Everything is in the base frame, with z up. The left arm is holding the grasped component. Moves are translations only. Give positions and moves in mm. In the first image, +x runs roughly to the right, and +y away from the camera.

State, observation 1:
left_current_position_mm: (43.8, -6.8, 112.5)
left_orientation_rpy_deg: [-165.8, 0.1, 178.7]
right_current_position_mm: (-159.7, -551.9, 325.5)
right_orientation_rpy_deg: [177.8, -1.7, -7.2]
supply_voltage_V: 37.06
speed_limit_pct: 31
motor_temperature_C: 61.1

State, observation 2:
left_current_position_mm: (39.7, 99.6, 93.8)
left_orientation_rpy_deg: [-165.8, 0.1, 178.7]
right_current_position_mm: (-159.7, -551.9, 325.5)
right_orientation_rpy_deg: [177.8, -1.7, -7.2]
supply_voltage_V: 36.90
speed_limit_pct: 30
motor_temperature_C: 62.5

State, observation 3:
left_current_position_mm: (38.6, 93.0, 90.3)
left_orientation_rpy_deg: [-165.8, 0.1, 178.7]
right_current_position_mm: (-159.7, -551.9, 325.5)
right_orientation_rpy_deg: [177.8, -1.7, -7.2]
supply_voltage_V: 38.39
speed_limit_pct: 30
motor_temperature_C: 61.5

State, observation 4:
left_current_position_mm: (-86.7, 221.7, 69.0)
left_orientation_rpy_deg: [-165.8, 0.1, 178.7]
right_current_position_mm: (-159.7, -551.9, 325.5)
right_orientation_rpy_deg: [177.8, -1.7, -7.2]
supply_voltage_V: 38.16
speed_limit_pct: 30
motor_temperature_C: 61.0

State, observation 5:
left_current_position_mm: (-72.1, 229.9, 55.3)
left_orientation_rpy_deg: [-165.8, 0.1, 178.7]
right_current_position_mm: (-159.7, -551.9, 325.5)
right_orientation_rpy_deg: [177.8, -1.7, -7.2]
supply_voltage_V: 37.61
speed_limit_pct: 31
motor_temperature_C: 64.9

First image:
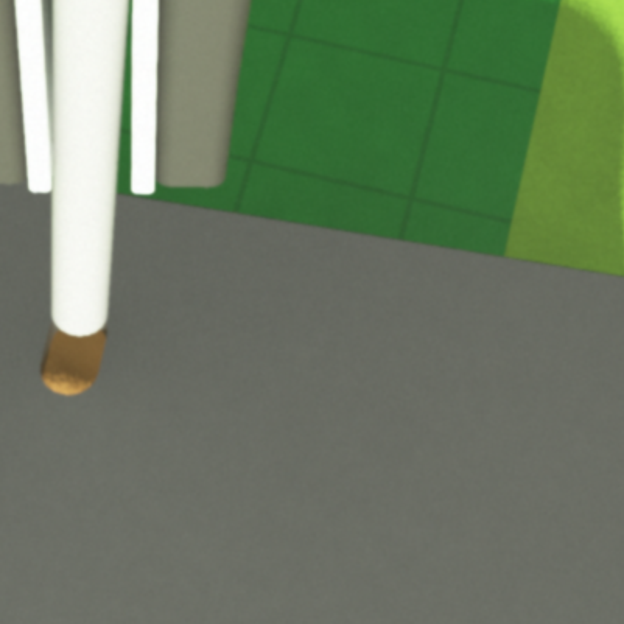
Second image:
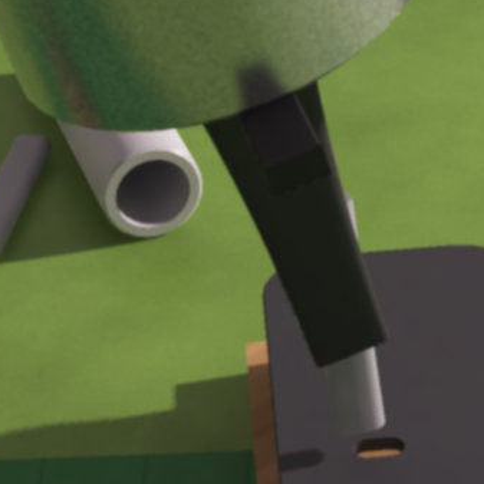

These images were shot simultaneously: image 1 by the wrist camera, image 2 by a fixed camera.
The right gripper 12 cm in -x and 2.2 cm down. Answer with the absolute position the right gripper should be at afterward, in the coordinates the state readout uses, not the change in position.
(-279.7, -551.9, 303.5)

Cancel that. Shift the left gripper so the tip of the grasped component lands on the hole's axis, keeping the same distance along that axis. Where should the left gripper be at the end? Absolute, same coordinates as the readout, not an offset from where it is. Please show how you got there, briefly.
Now at (-72.1, 229.9, 55.3)
Move by (-0.8, -3.0, 0.0)
x: -72.1 - 0.8 = -72.9
y: 229.9 - 3.0 = 226.9
z: 55.3 + 0.0 = 55.3
Answer: (-72.9, 226.9, 55.3)
